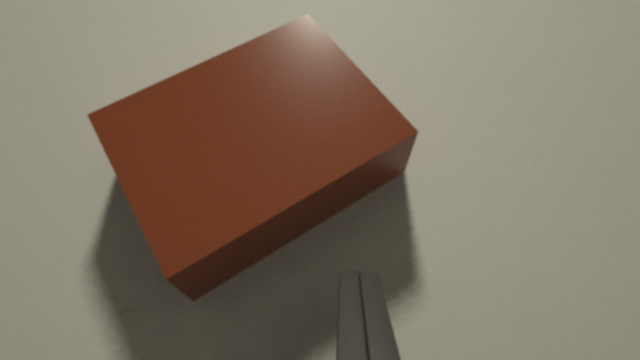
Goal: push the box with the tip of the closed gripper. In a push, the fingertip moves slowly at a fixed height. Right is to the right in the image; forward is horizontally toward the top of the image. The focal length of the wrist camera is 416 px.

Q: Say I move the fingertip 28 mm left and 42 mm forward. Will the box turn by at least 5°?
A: No.
